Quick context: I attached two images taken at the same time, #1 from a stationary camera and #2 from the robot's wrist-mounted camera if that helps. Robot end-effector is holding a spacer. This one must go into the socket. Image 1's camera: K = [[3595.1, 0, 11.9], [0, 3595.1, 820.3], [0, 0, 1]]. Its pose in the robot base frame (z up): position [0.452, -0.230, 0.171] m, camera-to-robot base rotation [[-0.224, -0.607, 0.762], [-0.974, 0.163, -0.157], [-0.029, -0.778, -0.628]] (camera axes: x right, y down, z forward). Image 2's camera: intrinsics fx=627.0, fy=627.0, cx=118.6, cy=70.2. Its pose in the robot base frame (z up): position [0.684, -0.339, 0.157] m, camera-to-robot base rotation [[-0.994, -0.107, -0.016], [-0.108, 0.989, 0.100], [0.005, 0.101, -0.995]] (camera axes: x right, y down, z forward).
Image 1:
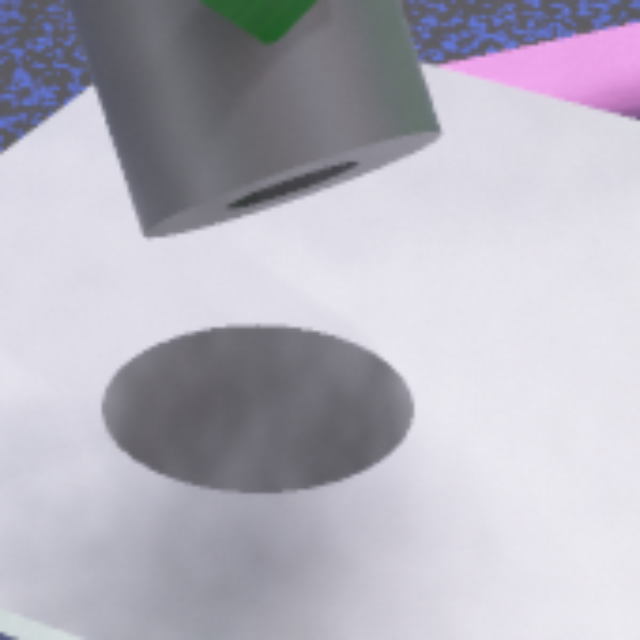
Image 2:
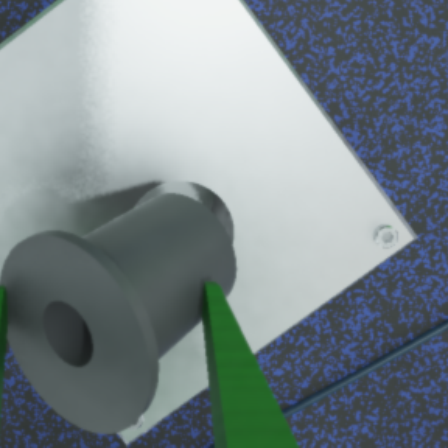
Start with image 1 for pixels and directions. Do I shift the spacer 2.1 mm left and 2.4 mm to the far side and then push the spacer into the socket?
Not yet. That move goes the wrong way. Swing the spacer's back end 19.1° right and 34.8° to the near side, pivoting on its leading end. Move the spacer 2.1 mm left and 2.4 mm to the near side. Then slide it straight in.
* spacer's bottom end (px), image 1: (291, 185)
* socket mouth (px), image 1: (257, 406)
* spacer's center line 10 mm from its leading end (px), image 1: (247, 49)
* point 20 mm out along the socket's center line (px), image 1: (261, 160)
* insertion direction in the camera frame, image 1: [0.03, 0.78, 0.63]
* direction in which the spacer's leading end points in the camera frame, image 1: [0.31, 0.95, 0.05]
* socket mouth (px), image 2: (180, 233)
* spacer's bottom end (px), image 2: (182, 251)
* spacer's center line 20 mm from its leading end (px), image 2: (114, 300)
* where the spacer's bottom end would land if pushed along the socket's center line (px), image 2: (174, 220)
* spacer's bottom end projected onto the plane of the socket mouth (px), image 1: (287, 389)
